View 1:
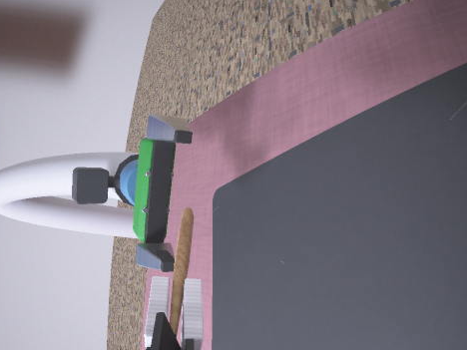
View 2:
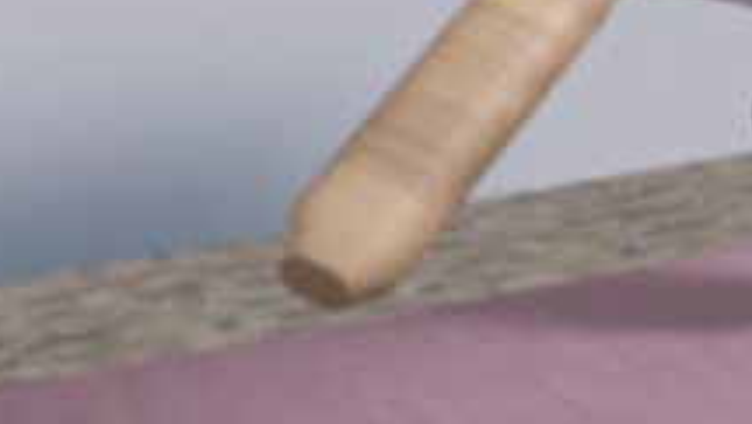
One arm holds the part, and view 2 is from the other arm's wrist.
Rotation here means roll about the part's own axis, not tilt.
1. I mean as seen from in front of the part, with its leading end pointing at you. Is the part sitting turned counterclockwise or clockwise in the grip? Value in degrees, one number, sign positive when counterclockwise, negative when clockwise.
-16
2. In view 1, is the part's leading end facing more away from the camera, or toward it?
Away
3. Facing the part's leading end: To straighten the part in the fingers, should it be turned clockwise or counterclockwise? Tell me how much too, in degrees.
Counterclockwise, 16 deg
